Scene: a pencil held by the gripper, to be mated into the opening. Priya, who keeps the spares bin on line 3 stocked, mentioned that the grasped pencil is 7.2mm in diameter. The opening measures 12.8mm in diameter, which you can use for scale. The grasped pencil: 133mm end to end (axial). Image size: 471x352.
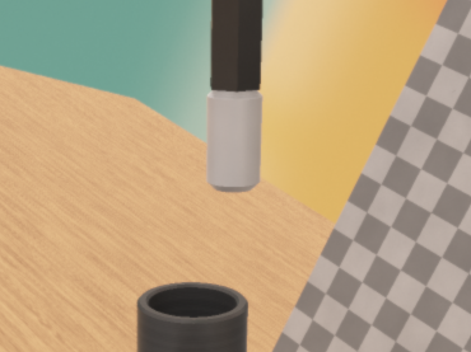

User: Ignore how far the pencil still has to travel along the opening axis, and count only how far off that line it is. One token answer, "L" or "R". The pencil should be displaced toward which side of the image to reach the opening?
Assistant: L

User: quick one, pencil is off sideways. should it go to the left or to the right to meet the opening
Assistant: to the left

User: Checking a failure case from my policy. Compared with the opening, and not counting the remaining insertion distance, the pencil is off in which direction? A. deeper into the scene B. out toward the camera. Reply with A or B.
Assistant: B
